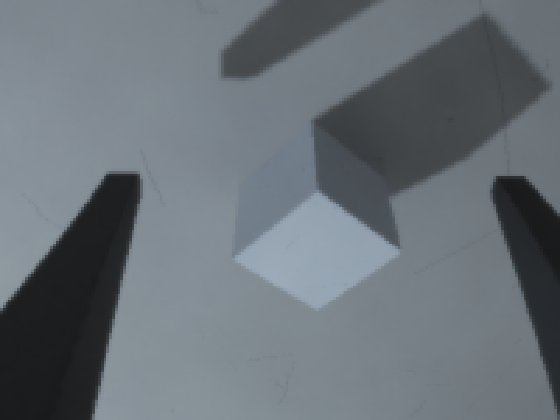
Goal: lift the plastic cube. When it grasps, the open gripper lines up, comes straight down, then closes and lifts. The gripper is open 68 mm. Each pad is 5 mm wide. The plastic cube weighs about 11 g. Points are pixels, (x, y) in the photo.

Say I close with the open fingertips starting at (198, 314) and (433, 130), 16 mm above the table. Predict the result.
It's held firmly, and lifts cleanly.
